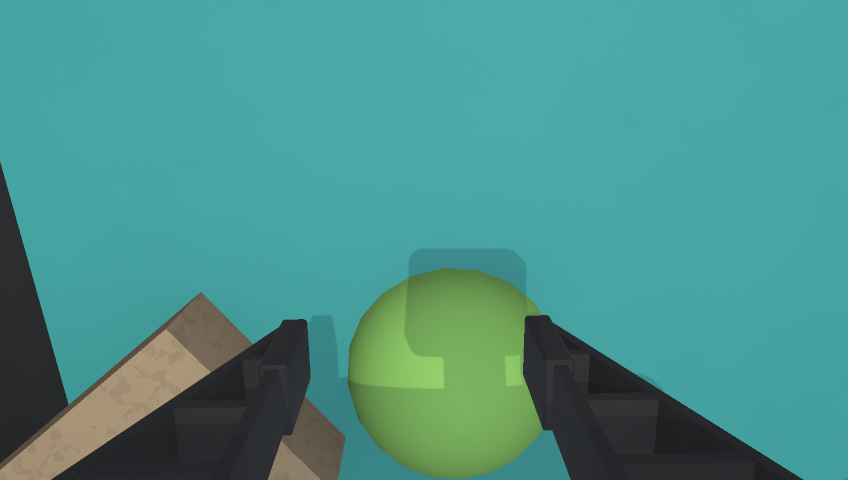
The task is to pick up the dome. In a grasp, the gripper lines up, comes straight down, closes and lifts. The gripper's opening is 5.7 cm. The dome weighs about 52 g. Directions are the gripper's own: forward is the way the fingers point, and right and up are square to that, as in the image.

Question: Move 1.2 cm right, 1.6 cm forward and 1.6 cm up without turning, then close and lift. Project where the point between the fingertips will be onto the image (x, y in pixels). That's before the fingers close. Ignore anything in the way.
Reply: (459, 271)

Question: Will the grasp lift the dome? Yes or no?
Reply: No

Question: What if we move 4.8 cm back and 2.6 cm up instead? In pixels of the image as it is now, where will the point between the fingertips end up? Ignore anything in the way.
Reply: (416, 326)

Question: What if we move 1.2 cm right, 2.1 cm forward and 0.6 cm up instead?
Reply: (455, 296)
